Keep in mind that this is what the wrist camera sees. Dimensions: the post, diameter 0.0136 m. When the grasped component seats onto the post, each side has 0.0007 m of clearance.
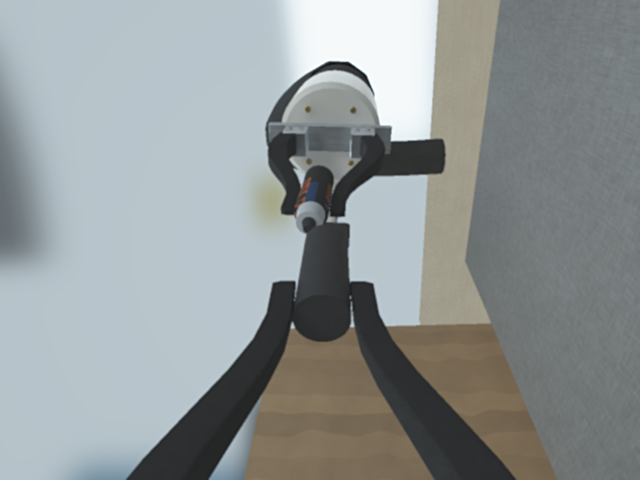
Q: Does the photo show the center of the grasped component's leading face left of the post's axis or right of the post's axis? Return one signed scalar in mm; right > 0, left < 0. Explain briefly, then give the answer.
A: Leading end at (326, 243), post at (307, 229)
Gap along the axis ≈ 7.1 mm
Pushed straight on, it lands at (327, 235)
Its miss has a component of 20.8 px right
Scale that way ≈ 2.25 px/mm
Offset = 20.8 / 2.25 = 9.2 mm
Answer: +9.2
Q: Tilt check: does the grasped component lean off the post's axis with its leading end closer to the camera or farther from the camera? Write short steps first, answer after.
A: If it were straight, the grasped component would be seen about 32° from end-on
It's seen about 28° from end-on
Its back end leans 32 - 28 = 4° closer to the camera, so its leading end points farther from the camera
Answer: farther
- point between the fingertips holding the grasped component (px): (322, 284)
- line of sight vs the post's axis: 30°
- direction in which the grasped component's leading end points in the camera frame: [0.03, -0.47, 0.88]
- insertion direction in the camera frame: [0.08, -0.53, 0.85]
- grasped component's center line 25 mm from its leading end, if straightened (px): (321, 278)
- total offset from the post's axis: 9.3 mm
